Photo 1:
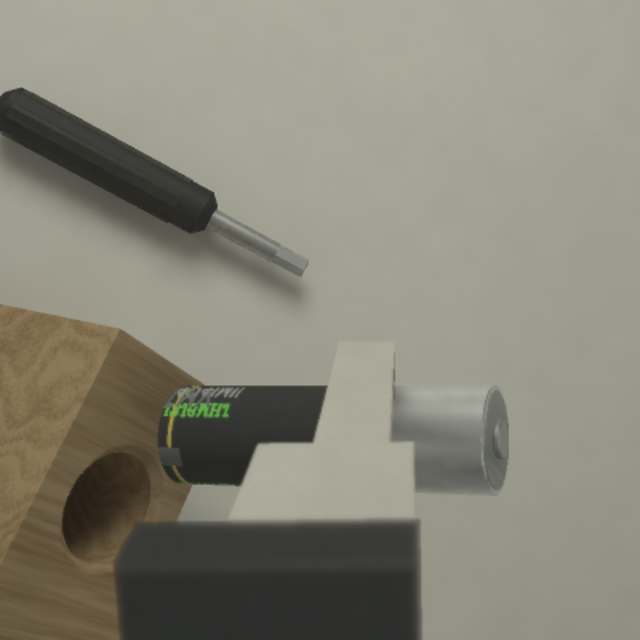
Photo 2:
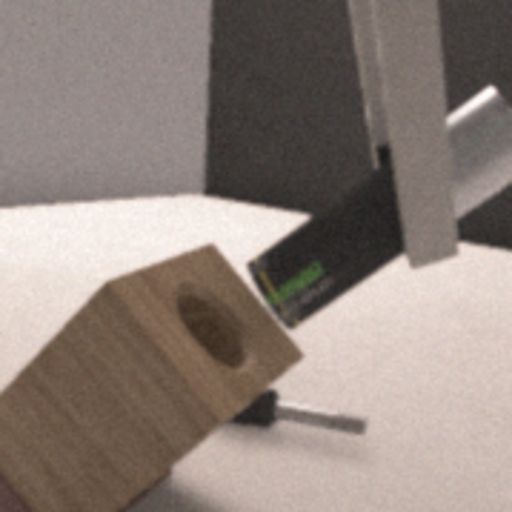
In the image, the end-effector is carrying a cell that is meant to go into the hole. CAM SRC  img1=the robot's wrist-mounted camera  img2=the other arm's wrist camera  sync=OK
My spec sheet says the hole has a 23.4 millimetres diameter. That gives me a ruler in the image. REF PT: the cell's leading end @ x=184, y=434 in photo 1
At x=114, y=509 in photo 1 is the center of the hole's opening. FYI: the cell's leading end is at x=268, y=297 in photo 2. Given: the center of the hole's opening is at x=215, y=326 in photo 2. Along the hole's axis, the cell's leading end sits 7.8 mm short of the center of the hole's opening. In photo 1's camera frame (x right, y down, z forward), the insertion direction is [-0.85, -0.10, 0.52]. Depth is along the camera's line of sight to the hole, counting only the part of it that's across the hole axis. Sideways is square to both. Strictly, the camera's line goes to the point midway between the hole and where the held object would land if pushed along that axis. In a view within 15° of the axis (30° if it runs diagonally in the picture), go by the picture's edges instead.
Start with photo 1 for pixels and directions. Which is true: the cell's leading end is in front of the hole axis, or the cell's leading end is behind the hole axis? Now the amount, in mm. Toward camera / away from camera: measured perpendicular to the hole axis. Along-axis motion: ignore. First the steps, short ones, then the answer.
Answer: Photo 1: leading end at x=184, y=434, hole at x=114, y=509
Photo 2: leading end at x=268, y=297, hole at x=215, y=326
Let g be the gap along the axis, d the offset away from photo 1's camera, and s the offset downward in photo 1
s ≈ -19.0 mm
In photo 1 it looks 7.3 mm out along the axis: 0.71 g + 0.7 d + 0.04 s = 7.3
In photo 2 it looks 3.7 mm across the axis (down is positive): 1.0 d + 0.01 s = 3.7
Solving: g = 7.5 mm, d = 3.9 mm
Answer: behind, 3.9 mm

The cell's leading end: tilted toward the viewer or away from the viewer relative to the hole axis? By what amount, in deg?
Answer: toward, 8°

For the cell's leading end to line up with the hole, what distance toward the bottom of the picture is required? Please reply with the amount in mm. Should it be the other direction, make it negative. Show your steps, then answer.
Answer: Leading end at x=184, y=434, hole at x=114, y=509
Gap along the axis ≈ 7.8 mm
Pushed straight in, it lands at x=159, y=427
Its miss has a component of 91.5 px toward the top of the picture
Scale that way ≈ 4.82 px/mm
Offset = 91.5 / 4.82 = 19.0 mm
Answer: 19.0

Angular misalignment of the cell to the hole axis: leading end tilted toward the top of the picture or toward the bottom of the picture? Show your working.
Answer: Leading end at x=184, y=434
50 mm back along its center line: x=399, y=438
If it were straight, that would be at x=375, y=487
The difference has a component of 57.3 px toward the top of the picture
At about 5.25 px/mm, that's 57.3 / 5.25 = 10.9 mm
Its back end leans asin(10.9 / 50) = 13° that way, so its leading end points toward the bottom of the picture
Answer: down

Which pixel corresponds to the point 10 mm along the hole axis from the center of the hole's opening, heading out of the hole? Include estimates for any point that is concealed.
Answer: x=147, y=520

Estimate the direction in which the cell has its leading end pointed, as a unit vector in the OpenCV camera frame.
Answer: [-0.94, 0.05, 0.34]

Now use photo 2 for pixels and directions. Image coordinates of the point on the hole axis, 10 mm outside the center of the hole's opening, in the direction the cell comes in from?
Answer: x=243, y=300

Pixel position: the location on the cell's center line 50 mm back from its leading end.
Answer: x=439, y=178

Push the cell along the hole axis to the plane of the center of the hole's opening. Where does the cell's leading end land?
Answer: x=247, y=316
